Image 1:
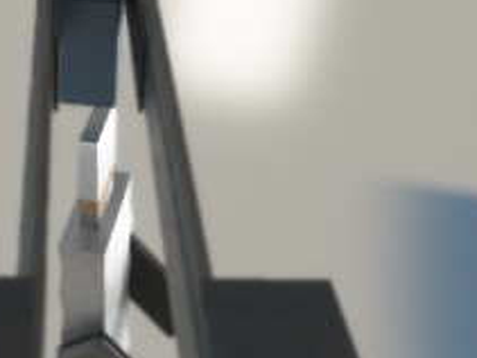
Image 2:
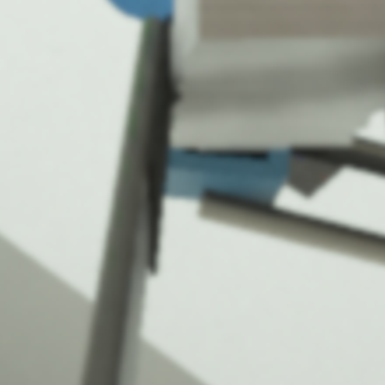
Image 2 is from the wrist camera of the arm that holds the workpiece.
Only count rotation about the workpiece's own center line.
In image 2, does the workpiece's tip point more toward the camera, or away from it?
Away
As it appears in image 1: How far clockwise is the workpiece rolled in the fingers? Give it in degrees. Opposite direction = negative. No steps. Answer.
2
